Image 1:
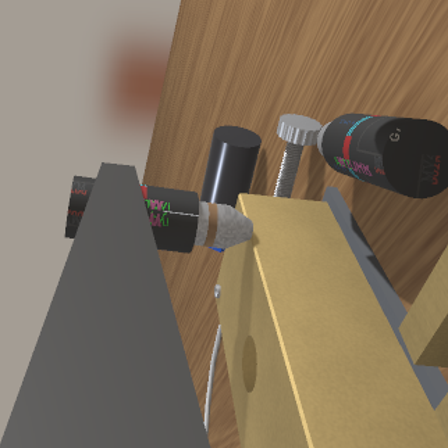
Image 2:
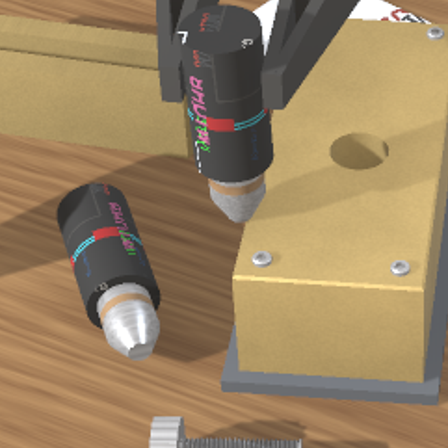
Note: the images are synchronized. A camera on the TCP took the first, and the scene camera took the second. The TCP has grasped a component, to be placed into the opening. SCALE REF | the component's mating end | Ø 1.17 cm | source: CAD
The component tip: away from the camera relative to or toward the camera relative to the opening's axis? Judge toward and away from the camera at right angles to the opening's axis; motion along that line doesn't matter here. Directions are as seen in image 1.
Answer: away
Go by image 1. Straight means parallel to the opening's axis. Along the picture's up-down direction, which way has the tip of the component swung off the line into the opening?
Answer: Downward
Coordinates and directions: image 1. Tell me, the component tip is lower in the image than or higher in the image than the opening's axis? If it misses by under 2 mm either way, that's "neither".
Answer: higher
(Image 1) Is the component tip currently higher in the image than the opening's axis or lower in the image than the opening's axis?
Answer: higher
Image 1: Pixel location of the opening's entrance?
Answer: [249, 363]
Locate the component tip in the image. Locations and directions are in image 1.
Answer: [250, 230]
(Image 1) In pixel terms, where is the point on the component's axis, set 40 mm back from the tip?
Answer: [104, 210]
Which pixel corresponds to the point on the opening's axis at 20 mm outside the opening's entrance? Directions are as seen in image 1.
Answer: [170, 356]
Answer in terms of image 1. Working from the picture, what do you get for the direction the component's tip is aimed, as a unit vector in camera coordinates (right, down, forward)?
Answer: [0.99, 0.14, 0.06]
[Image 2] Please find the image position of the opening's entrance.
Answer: [359, 151]
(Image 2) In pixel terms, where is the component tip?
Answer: [240, 214]
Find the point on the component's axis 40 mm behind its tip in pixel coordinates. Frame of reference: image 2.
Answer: [224, 66]
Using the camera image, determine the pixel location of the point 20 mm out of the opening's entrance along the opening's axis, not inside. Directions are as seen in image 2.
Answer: [357, 79]
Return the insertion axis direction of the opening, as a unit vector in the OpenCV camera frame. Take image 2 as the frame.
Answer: [-0.05, 0.75, 0.66]
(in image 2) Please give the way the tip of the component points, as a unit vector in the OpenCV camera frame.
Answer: [-0.02, 0.74, 0.67]
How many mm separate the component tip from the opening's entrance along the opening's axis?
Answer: 0.2 mm
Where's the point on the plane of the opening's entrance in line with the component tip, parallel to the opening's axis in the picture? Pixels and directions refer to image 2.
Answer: [240, 215]
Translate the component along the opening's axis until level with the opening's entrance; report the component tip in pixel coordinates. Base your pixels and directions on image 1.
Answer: [251, 230]
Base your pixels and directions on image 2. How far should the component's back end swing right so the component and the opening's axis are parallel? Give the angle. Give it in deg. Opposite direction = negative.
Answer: +1.6
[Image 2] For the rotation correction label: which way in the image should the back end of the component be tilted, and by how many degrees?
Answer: Right, 1.6°
